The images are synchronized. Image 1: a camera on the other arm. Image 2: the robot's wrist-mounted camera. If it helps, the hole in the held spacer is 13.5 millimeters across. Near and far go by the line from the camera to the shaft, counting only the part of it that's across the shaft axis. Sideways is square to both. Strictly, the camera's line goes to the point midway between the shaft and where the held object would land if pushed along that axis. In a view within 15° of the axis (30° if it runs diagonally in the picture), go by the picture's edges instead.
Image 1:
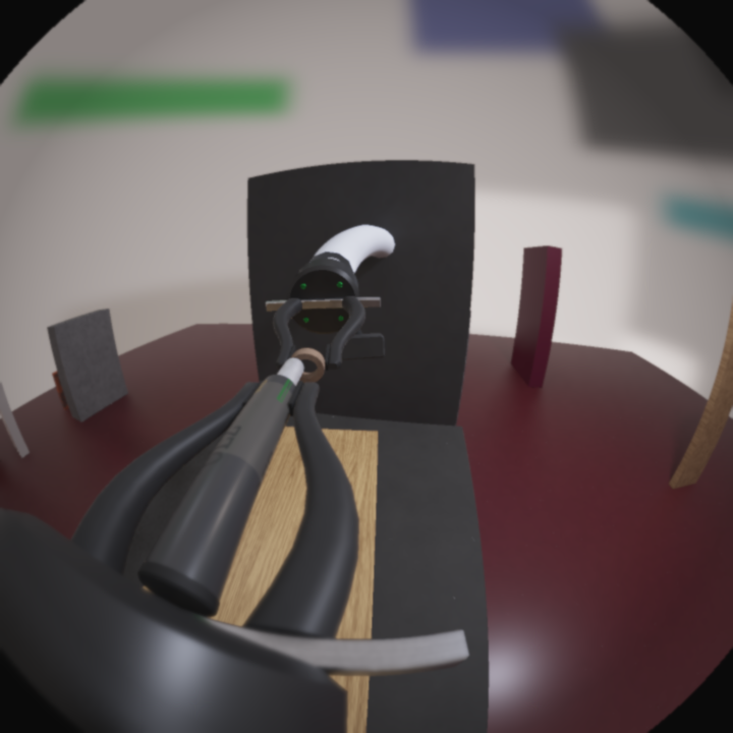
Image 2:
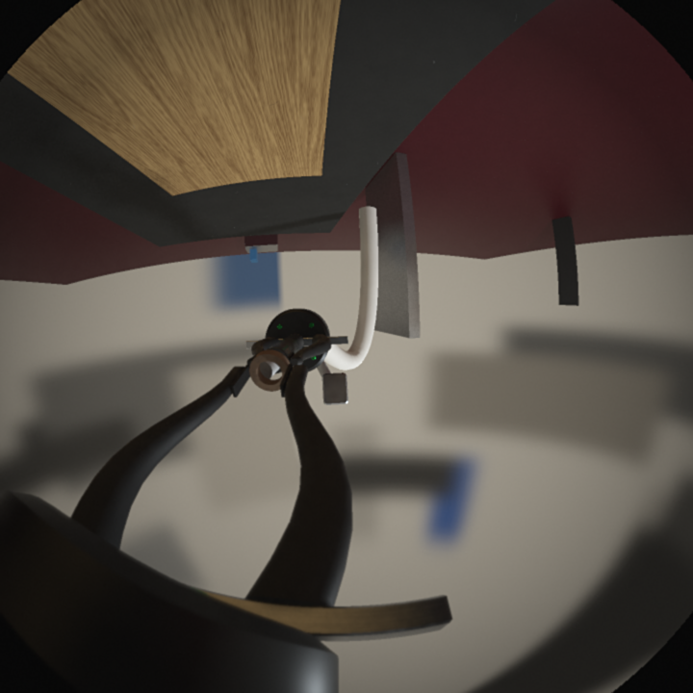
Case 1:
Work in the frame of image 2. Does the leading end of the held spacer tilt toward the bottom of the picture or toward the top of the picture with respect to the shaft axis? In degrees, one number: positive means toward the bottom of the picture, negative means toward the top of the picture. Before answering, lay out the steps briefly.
Leading end at (271, 368)
10 mm back along its center line: (267, 376)
If it were straight, that would be at (267, 372)
The difference has a component of 4.1 px toward the bottom of the picture
At about 1.97 px/mm, that's 4.1 / 1.97 = 2.1 mm
Its back end leans asin(2.1 / 10) = 12° that way, so its leading end points toward the top of the picture
Final answer: -12
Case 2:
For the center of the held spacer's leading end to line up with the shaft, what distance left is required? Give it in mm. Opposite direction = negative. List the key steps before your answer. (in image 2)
Leading end at (271, 368), shaft at (262, 371)
Gap along the axis ≈ 3.8 mm
Pushed straight on, it lands at (273, 366)
Its miss has a component of 11.2 px right
Scale that way ≈ 1.77 px/mm
Offset = 11.2 / 1.77 = 6.3 mm
Final answer: +6.3
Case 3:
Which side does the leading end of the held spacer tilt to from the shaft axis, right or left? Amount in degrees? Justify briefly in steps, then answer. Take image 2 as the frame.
Leading end at (271, 368)
10 mm back along its center line: (267, 376)
If it were straight, that would be at (267, 372)
The difference has a component of 0.6 px left
At about 1.94 px/mm, that's 0.6 / 1.94 = 0.3 mm
Its back end leans asin(0.3 / 10) = 2° that way, so its leading end points right
Final answer: 2° right
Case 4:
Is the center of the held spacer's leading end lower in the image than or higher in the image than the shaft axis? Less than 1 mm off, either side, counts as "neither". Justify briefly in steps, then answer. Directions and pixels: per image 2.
Leading end at (271, 368), shaft at (262, 371)
Gap along the axis ≈ 3.8 mm
Pushed straight on, it lands at (273, 366)
Its miss has a component of 4.9 px toward the top of the picture
Scale that way ≈ 1.8 px/mm
Offset = 4.9 / 1.8 = 2.7 mm
Final answer: higher
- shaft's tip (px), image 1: (294, 367)
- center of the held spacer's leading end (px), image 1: (306, 369)
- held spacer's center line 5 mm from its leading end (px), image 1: (307, 364)
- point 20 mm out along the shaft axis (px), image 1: (300, 356)
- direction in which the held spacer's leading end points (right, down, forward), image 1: [0.06, 0.53, -0.84]
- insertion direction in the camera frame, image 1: [0.02, 0.35, -0.94]
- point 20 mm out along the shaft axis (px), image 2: (252, 381)
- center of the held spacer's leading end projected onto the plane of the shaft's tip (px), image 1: (305, 371)
